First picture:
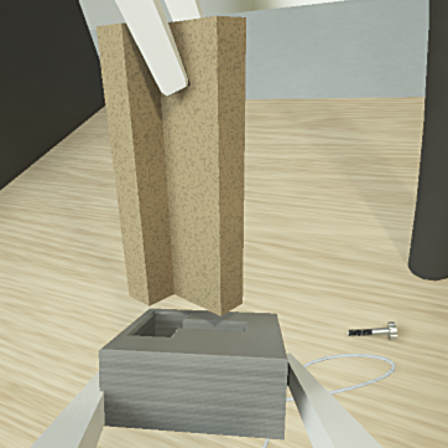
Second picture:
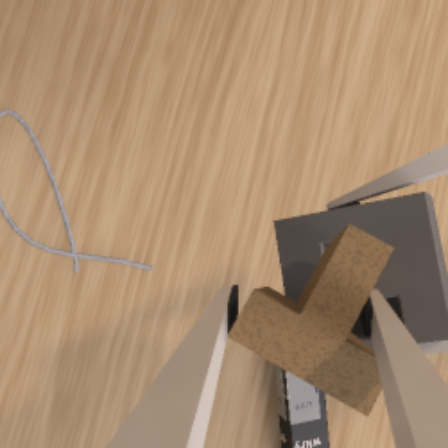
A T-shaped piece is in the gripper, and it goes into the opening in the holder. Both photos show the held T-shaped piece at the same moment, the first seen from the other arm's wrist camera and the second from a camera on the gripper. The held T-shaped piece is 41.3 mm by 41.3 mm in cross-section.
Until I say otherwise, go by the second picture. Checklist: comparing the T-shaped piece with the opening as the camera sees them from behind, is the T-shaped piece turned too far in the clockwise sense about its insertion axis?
Yes
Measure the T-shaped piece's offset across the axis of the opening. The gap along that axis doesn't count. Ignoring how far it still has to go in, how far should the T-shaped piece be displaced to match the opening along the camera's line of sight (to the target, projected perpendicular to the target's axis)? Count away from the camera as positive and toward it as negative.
-9.6 mm
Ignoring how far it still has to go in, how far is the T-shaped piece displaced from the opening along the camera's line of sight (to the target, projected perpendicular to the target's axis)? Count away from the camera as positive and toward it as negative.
+9.6 mm
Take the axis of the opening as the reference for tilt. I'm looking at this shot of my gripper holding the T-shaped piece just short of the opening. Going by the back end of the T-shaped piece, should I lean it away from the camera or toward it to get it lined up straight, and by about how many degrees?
Away from the camera, 18.7°
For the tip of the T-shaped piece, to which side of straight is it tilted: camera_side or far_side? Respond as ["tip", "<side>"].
["tip", "far_side"]
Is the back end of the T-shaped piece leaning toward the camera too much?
Yes
